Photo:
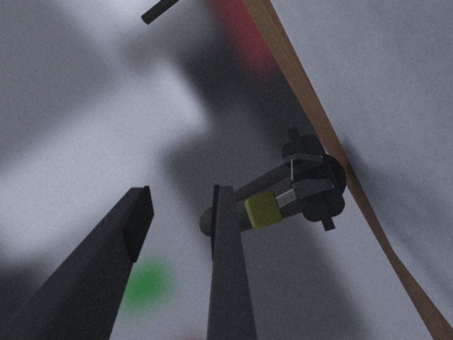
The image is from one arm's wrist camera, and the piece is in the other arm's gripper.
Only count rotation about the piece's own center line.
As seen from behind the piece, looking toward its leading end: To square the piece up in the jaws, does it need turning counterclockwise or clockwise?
clockwise
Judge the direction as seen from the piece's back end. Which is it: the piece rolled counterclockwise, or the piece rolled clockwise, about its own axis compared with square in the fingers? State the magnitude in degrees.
counterclockwise, 18°
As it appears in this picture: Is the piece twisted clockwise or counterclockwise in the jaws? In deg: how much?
clockwise, 18°
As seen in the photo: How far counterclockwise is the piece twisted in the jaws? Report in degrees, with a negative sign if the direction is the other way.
-18
